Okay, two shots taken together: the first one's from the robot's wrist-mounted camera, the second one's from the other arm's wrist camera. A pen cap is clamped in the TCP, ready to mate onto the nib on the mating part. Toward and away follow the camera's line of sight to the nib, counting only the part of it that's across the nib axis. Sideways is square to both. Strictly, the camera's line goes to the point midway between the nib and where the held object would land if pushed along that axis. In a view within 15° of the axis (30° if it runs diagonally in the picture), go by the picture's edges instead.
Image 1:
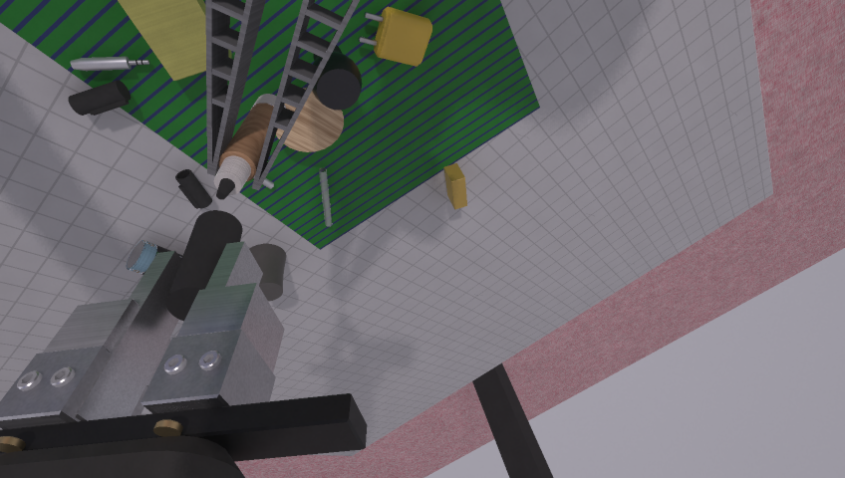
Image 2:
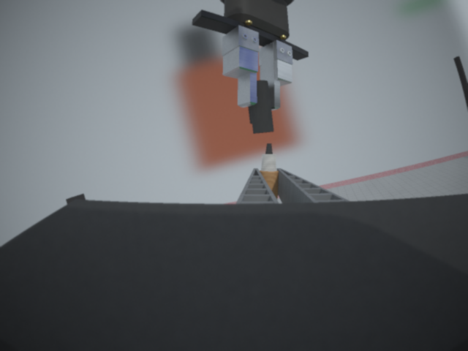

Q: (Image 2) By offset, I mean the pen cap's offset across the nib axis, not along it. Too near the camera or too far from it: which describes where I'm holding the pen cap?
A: Too far from it.
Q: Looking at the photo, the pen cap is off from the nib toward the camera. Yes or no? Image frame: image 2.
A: No
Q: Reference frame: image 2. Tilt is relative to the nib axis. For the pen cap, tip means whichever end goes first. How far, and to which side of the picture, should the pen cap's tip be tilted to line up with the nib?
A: 7° to the left
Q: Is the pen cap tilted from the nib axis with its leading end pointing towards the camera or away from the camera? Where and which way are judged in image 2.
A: away
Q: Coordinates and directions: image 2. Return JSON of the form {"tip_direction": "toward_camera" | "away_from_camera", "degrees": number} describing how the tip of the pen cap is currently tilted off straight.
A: {"tip_direction": "away_from_camera", "degrees": 6}
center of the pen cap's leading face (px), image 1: (219, 227)
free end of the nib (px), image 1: (220, 196)
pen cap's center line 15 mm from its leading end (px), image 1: (211, 255)
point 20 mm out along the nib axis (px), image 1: (200, 232)
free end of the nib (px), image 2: (269, 143)
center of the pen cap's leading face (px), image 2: (263, 132)
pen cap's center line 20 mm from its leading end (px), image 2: (260, 105)
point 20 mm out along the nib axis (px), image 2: (269, 114)
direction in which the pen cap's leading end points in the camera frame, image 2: [0.12, 0.98, 0.18]
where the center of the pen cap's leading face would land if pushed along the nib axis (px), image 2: (263, 143)
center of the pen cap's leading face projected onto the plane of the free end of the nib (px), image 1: (226, 213)
